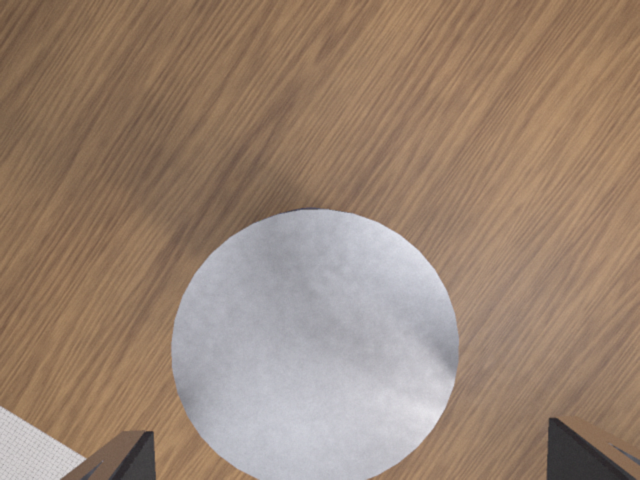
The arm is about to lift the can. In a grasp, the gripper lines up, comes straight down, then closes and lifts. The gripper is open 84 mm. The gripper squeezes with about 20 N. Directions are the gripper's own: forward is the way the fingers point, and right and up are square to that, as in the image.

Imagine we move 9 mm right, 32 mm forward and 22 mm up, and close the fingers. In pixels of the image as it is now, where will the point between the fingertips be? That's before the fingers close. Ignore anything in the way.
(371, 316)

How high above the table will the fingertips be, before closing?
98 mm

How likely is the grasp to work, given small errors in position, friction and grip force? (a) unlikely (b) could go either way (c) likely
a

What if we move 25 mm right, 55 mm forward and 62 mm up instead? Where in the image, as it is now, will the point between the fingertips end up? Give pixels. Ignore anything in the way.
(407, 179)

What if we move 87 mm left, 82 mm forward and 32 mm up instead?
(113, 262)

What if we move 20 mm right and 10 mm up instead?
(445, 409)
